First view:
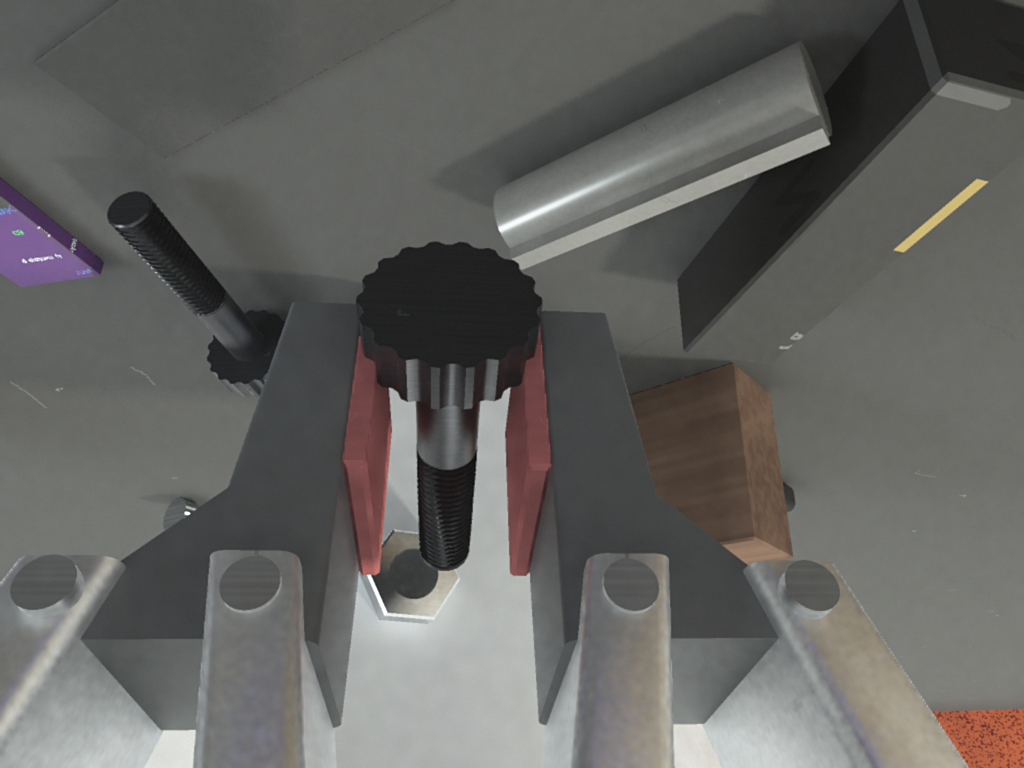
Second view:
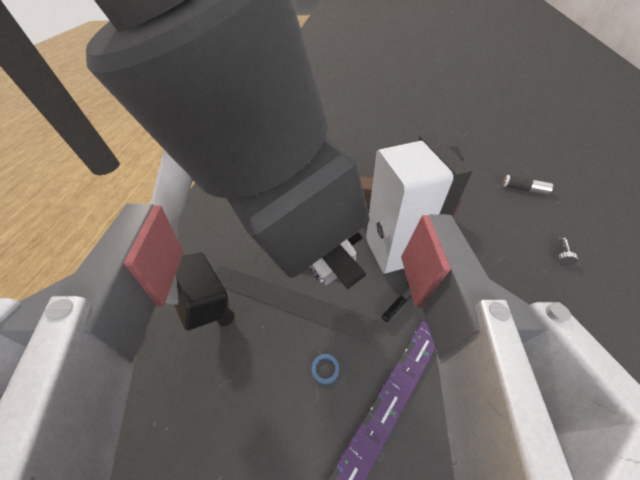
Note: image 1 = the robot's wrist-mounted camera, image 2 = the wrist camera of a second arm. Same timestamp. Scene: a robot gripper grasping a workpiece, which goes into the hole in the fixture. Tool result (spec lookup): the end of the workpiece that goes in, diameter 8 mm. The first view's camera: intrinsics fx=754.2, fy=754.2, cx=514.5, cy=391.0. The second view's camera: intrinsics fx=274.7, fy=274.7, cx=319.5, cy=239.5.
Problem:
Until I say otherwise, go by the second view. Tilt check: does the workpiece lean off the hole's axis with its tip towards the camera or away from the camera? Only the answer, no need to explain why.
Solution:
towards
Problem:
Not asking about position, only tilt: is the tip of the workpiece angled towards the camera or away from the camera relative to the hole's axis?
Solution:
towards
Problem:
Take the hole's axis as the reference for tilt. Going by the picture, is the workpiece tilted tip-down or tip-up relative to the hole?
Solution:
tip-up
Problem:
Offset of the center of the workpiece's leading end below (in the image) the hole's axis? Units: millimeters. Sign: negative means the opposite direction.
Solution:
-0.1
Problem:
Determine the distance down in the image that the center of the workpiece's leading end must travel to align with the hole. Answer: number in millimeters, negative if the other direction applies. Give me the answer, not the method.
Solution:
0.1
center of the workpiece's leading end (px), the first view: [444, 549]
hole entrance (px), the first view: [413, 573]
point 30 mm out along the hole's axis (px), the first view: [467, 530]
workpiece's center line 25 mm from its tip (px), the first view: [446, 456]
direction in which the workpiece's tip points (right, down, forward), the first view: [-0.08, 0.65, 0.76]
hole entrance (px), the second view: [380, 230]
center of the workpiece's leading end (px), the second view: [360, 235]
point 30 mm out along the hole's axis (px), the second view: [347, 238]
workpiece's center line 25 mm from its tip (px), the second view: [337, 252]
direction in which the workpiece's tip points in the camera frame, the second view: [0.80, -0.59, 0.10]
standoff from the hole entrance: 18.1 mm
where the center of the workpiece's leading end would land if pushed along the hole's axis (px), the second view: [379, 230]
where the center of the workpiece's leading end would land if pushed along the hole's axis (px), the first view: [415, 573]
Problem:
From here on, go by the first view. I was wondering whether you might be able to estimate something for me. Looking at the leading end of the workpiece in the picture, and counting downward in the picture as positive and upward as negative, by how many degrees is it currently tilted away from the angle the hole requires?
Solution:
+15°
